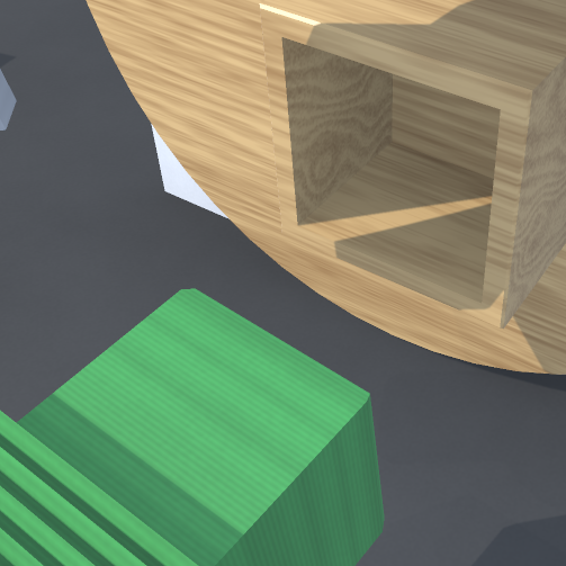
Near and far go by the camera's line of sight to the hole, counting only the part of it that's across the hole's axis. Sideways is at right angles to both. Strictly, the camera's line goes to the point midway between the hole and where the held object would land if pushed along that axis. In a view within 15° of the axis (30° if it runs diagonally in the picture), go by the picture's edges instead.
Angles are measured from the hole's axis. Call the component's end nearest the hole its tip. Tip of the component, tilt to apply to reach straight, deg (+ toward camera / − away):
-7°
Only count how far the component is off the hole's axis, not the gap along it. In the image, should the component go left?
Yes
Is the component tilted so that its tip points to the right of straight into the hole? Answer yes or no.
yes
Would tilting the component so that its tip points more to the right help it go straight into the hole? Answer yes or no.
no
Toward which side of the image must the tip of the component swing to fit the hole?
Left
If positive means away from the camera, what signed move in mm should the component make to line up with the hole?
-14.0 mm
